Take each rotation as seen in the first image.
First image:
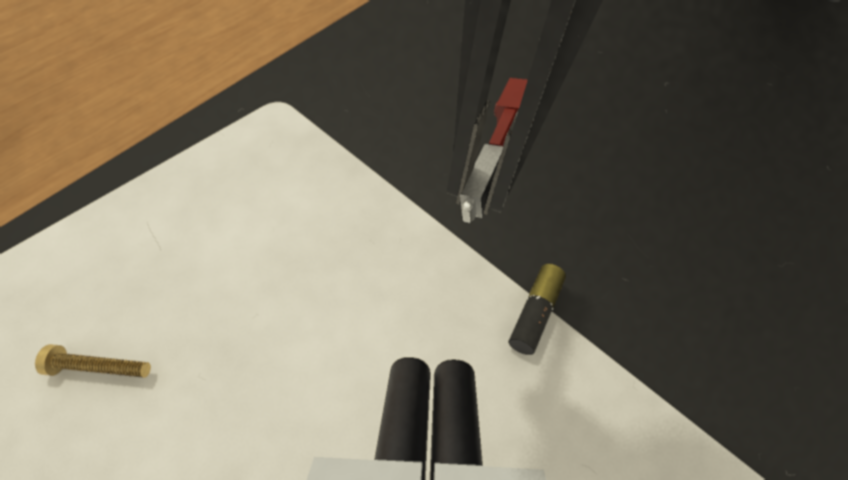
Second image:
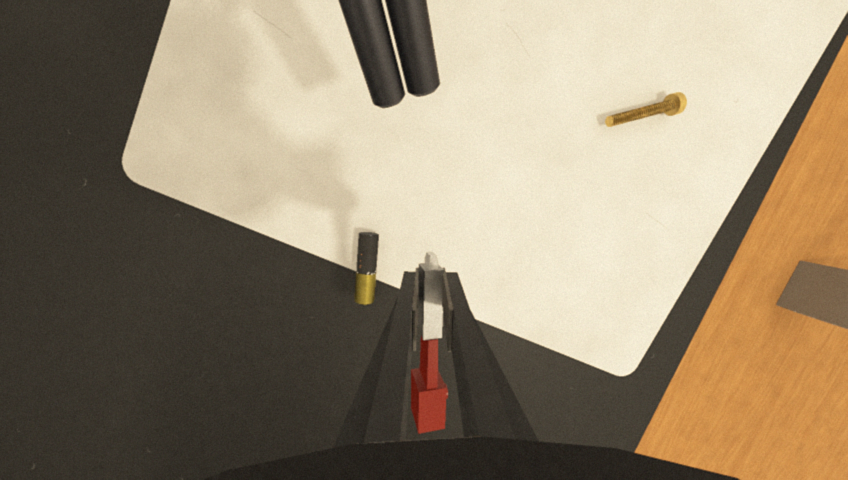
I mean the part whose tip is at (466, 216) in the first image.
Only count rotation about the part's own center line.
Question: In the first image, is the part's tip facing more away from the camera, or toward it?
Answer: toward

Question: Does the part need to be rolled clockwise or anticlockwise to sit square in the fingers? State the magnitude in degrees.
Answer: clockwise, 14 deg
